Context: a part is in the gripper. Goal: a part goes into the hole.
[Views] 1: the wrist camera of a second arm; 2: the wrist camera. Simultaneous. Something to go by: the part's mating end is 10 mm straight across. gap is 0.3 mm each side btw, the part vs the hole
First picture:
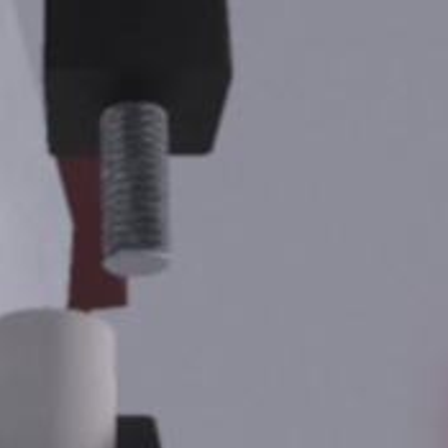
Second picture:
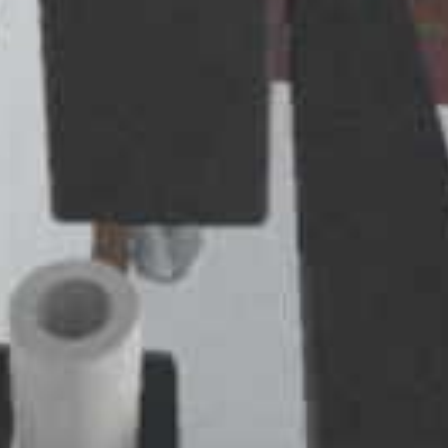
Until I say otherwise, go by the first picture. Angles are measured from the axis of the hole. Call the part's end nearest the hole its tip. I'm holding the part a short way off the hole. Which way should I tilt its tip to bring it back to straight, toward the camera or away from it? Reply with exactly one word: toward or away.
toward
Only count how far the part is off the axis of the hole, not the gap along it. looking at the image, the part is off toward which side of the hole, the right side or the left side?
the right side
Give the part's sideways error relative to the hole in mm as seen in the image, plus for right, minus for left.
+13 mm
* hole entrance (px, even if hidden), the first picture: (48, 337)
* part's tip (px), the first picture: (137, 265)
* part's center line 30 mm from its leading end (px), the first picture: (132, 75)
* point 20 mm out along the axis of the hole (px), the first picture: (49, 214)
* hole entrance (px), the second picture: (73, 308)
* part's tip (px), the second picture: (165, 253)
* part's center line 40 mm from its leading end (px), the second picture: (161, 42)
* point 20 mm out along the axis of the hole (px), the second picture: (70, 196)
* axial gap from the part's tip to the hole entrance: 11 mm
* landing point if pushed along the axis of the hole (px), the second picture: (164, 314)
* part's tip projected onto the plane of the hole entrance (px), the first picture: (139, 335)
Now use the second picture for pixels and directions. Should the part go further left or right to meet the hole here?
left
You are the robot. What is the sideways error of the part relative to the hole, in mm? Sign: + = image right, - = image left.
+13 mm
